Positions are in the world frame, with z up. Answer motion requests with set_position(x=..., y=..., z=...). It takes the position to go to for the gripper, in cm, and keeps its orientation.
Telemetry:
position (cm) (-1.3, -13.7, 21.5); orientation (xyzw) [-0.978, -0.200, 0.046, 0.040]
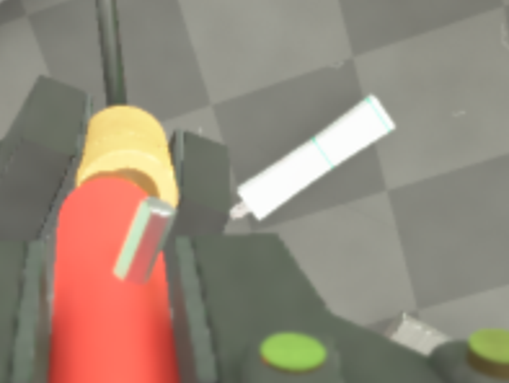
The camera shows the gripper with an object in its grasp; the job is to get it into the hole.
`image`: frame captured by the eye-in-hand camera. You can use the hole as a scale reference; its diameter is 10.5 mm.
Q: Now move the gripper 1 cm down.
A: set_position(x=-1.3, y=-13.7, z=20.5)
